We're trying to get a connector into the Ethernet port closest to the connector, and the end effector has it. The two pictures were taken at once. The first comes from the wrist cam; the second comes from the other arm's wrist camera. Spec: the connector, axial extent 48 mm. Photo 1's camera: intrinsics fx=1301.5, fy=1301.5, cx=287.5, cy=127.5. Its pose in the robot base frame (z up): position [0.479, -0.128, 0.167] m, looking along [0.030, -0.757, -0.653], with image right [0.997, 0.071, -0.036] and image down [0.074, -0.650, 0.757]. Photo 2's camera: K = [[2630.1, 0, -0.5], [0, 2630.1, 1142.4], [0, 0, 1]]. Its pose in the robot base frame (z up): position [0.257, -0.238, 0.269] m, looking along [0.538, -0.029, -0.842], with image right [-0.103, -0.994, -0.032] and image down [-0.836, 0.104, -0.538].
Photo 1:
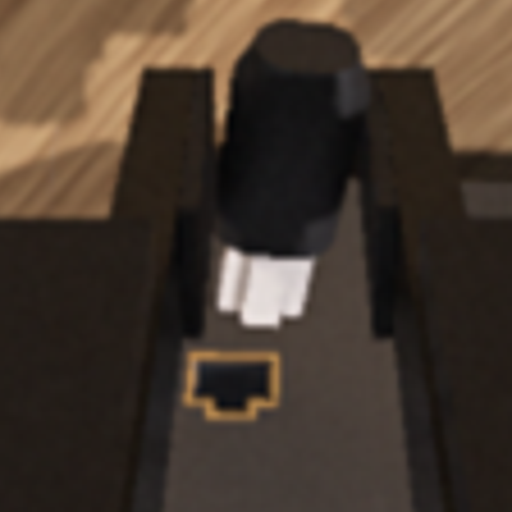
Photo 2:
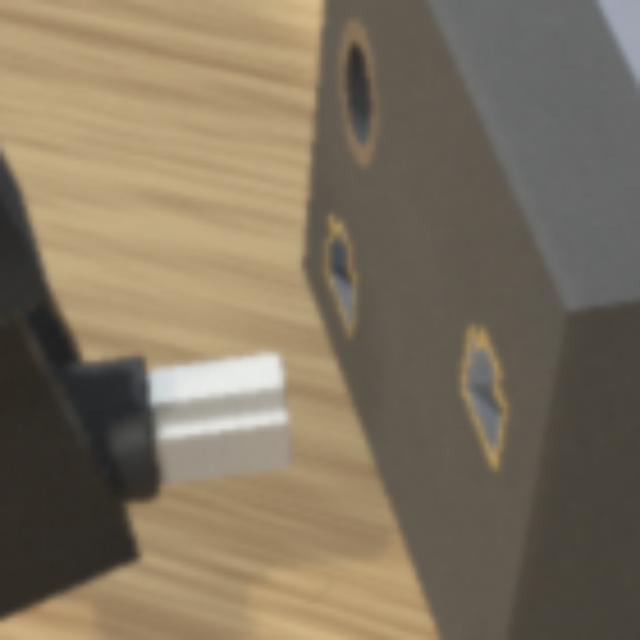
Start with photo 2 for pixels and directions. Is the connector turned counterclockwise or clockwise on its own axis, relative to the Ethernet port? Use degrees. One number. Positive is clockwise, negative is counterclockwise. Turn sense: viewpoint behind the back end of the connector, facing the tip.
-2

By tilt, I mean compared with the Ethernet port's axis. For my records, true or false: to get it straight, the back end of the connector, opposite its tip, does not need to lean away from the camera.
True

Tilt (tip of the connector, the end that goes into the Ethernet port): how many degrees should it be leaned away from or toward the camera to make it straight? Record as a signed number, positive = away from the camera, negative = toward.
10°

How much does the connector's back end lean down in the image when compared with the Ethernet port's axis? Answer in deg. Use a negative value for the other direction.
-1

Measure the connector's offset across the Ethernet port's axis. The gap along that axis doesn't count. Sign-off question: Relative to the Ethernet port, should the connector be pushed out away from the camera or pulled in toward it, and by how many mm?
In toward the camera, 4.4 mm

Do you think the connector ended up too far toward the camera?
No
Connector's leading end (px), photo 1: [259, 295]
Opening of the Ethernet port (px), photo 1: [233, 379]
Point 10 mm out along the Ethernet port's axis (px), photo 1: [230, 345]
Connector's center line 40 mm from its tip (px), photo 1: [299, 91]
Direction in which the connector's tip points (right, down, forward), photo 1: [-0.14, 0.72, 0.68]
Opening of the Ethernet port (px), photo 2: [483, 398]
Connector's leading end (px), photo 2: [285, 409]
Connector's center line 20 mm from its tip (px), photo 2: [108, 433]
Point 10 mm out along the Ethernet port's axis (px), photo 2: [396, 411]
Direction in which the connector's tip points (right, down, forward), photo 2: [0.99, -0.11, -0.09]
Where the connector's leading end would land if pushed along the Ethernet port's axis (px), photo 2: [470, 381]
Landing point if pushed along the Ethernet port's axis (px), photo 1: [262, 371]

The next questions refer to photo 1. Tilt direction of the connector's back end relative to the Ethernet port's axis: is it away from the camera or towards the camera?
Away

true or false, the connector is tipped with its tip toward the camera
true
